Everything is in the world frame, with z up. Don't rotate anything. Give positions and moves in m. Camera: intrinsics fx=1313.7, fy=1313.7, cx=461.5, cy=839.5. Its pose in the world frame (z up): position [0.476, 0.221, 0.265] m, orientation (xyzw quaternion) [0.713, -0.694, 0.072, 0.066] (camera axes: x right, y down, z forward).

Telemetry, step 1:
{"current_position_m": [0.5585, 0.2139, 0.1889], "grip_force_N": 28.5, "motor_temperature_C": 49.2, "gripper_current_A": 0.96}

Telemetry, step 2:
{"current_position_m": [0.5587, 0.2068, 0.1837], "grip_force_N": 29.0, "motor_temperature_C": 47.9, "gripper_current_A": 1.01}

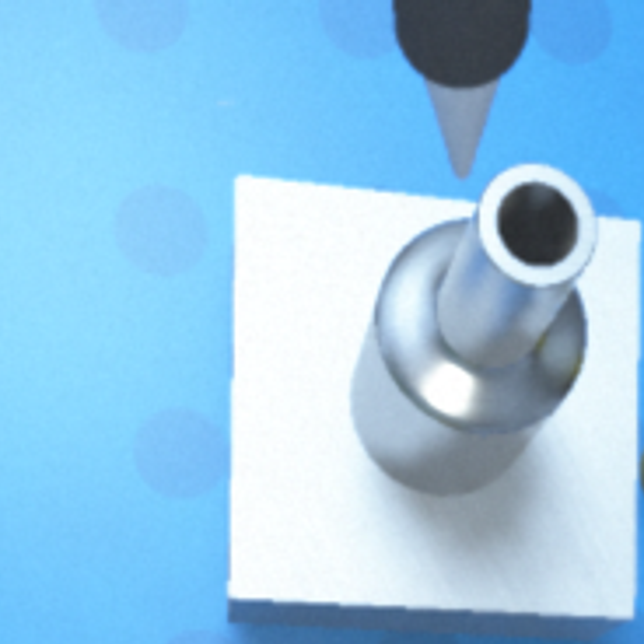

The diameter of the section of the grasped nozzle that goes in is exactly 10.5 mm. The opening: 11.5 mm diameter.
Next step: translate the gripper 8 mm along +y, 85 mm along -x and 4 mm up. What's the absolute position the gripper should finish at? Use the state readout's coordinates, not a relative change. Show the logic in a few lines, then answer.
Now at [0.5587, 0.2068, 0.1837]
Move by [-0.0850, 0.0080, 0.0040]
x: 0.5587 - 0.0850 = 0.4737
y: 0.2068 + 0.0080 = 0.2148
z: 0.1837 + 0.0040 = 0.1877
=> [0.4737, 0.2148, 0.1877]

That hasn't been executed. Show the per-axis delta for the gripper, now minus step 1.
[0.0002, -0.0071, -0.0052]

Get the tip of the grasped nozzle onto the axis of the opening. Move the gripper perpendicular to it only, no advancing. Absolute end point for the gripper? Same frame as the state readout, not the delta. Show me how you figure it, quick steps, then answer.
Now at [0.5587, 0.2068, 0.1837]
Move by [-0.0001, -0.0123, 0.0000]
x: 0.5587 - 0.0001 = 0.5586
y: 0.2068 - 0.0123 = 0.1945
z: 0.1837 + 0.0000 = 0.1837
=> [0.5586, 0.1945, 0.1837]
